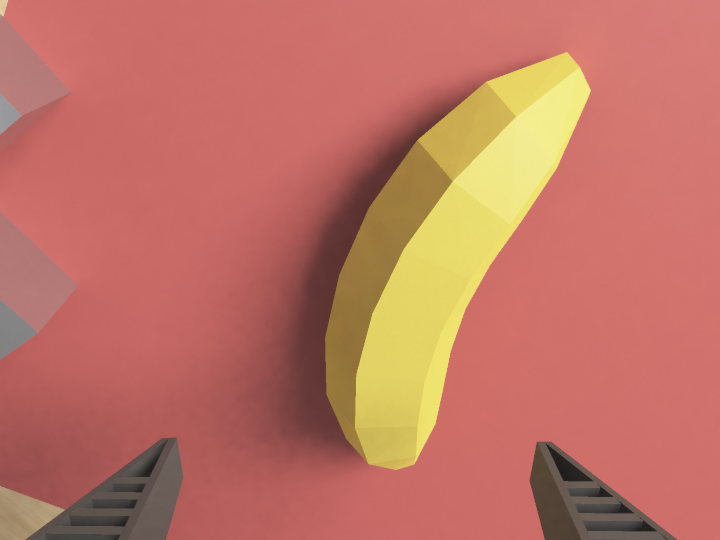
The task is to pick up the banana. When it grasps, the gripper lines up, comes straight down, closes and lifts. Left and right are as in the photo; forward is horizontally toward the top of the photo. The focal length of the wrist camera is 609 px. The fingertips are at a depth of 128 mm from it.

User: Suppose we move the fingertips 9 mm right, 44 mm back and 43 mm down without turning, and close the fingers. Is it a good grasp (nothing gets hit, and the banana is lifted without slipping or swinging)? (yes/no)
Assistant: no
